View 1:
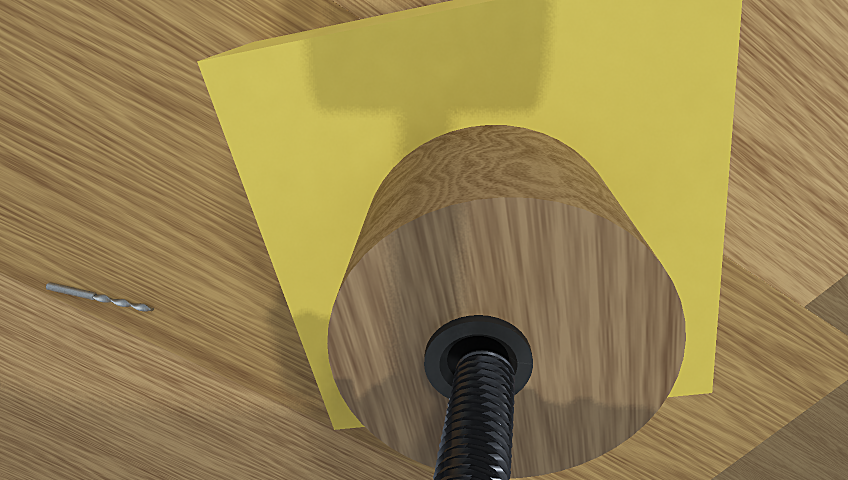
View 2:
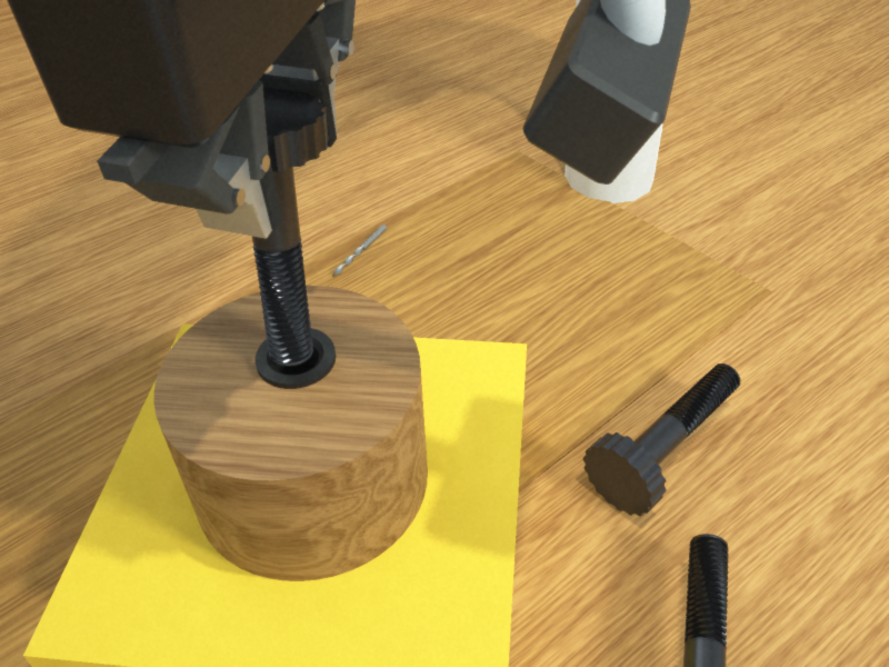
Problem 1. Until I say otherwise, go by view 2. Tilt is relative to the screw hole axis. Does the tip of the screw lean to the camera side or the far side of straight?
It leans to the camera side, by 7°.

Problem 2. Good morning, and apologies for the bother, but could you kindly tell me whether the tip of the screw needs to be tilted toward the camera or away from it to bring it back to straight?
Away

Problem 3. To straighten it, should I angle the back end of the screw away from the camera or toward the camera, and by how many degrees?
Toward the camera, 7 degrees

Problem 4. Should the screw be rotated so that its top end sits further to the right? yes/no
no

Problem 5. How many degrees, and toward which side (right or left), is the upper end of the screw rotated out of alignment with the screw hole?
4° to the right

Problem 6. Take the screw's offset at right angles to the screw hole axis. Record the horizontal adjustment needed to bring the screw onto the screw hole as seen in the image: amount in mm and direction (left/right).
1.2 mm right

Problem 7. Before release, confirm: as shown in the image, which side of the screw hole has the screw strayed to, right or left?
Left

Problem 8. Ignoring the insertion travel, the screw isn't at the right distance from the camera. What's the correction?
Move it farther from the camera.
